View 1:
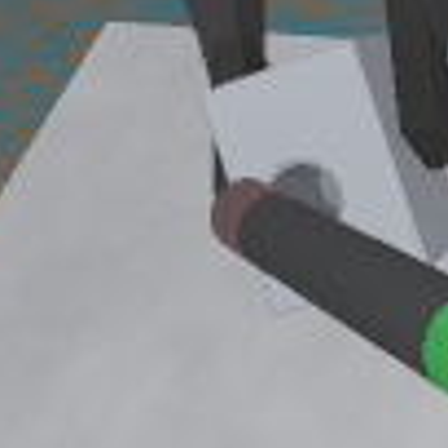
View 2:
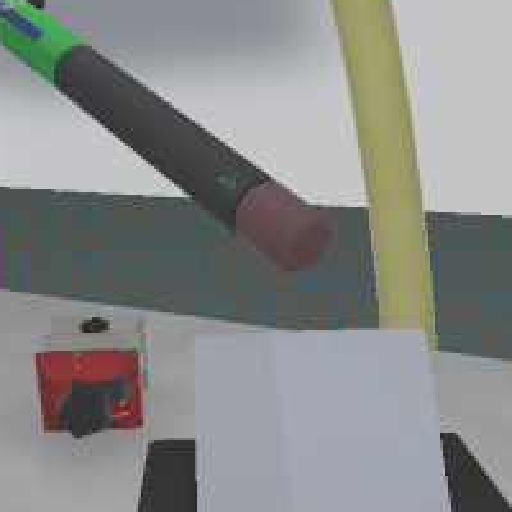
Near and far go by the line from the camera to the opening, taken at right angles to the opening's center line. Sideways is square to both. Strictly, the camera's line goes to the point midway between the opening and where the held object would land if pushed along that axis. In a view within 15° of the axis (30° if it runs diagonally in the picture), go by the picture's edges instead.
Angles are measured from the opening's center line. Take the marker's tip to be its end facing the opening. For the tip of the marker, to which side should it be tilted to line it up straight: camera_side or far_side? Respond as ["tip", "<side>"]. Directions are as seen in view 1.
["tip", "camera_side"]
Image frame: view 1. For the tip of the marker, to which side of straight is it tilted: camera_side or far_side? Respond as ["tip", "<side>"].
["tip", "far_side"]
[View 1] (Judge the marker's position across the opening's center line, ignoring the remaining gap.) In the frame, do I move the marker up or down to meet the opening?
down
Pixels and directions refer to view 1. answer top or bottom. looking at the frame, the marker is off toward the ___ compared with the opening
top
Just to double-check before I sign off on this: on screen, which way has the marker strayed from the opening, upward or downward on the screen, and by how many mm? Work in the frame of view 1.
Upward, 2.5 mm
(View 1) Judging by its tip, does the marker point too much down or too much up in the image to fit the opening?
up
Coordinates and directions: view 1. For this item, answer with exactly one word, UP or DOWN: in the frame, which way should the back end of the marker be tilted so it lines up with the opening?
UP
